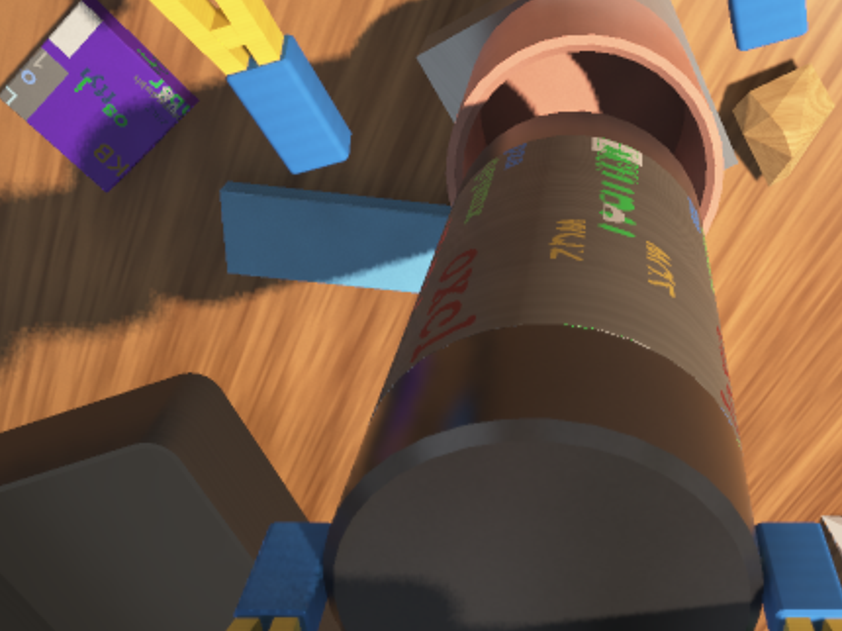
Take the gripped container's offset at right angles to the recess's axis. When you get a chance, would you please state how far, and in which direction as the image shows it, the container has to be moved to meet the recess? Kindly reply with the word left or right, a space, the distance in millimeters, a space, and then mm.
right 2.3 mm

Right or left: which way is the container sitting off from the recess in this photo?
left

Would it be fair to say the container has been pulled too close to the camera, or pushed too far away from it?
pushed

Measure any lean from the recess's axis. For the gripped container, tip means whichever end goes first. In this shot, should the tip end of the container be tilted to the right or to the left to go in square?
It should be tilted to the left.

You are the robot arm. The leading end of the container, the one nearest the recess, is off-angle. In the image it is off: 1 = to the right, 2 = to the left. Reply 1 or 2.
1
